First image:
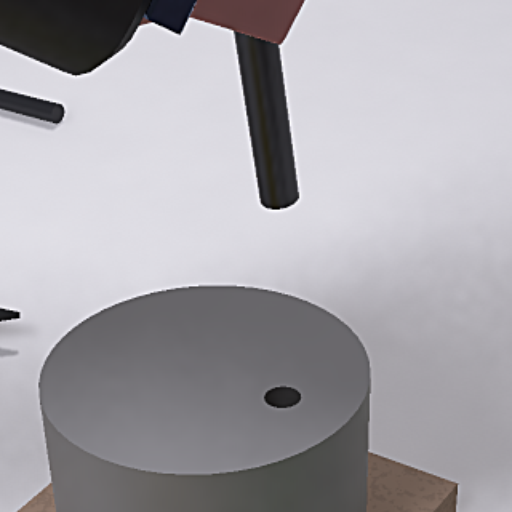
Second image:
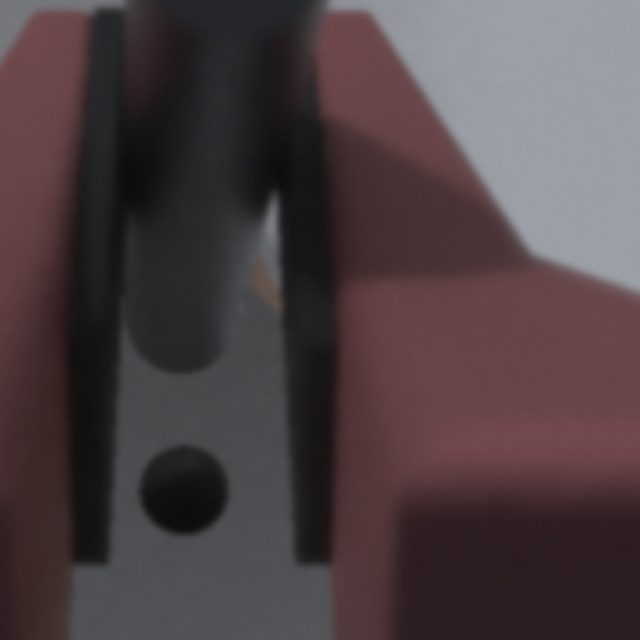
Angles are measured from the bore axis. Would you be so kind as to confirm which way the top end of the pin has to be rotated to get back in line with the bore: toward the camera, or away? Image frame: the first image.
Away

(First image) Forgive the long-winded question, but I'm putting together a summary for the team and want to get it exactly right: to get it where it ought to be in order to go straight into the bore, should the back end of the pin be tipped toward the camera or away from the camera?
Away

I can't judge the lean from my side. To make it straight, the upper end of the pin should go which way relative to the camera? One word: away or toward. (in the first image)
away

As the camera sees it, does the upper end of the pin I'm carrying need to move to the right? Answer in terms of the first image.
Yes

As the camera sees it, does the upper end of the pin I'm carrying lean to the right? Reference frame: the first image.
No

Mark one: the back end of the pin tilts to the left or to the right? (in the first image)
left
